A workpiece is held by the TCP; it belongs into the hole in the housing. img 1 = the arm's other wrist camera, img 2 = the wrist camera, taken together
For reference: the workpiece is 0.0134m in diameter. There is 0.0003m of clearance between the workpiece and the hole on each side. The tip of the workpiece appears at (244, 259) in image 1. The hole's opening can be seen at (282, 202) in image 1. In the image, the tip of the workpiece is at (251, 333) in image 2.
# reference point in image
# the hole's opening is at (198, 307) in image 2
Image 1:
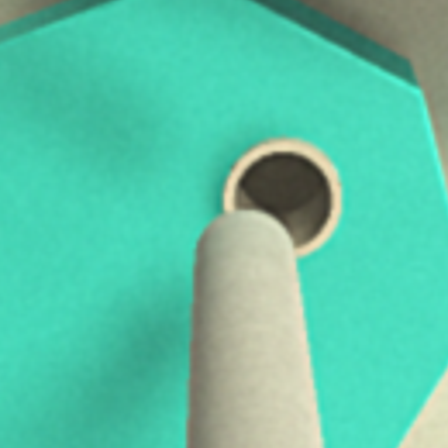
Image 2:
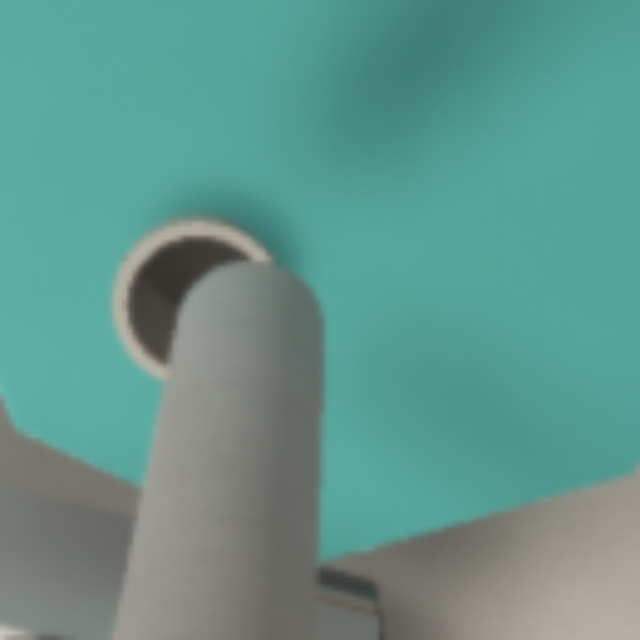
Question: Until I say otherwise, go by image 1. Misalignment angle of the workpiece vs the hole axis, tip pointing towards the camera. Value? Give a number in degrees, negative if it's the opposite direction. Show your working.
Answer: If it were straight, the workpiece would be seen about 19° from end-on
It's seen about 19° from end-on
Its back end leans 19 - 19 = 0°
=> 0

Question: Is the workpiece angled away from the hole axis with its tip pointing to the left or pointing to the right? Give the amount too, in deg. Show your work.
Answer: Tip at (244, 259)
50 mm back along its center line: (252, 427)
If it were straight, that would be at (234, 427)
The difference has a component of 18.2 px to the right
At about 9.86 px/mm, that's 18.2 / 9.86 = 1.8 mm
Its back end leans asin(1.8 / 50) = 2° that way, so its tip points to the left
=> Left, 2 degrees

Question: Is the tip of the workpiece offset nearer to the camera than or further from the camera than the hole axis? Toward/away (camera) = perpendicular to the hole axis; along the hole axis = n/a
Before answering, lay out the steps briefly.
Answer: Image 1: tip at (244, 259), hole at (282, 202)
Image 2: tip at (251, 333), hole at (198, 307)
Let g be the gap along the axis, d the offset away from image 1's camera, and s the offset to the right in image 1
s ≈ -5.1 mm
In image 1 it looks 7.2 mm out along the axis: 0.29 g + 0.96 d + 0.04 s = 7.2
In image 2 it looks 1.9 mm out along the axis: 0.35 g - 0.94 d + 0.05 s = 1.9
Solving: g = 14.8 mm, d = 3.2 mm
=> Further

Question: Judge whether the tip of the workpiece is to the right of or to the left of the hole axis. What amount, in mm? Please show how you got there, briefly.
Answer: Tip at (244, 259), hole at (282, 202)
Gap along the axis ≈ 14.9 mm
Pushed straight in, it lands at (246, 224)
Its miss has a component of 35.8 px to the left
Scale that way ≈ 7.04 px/mm
Offset = 35.8 / 7.04 = 5.1 mm
=> Left, 5.1 mm
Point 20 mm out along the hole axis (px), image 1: (283, 249)
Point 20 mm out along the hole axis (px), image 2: (192, 387)
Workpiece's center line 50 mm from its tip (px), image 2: (219, 601)
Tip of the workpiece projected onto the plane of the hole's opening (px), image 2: (252, 276)

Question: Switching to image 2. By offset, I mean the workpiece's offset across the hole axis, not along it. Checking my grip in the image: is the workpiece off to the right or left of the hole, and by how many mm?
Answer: Right, 5.0 mm

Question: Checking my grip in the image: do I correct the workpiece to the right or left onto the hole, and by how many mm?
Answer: Left, 5.0 mm
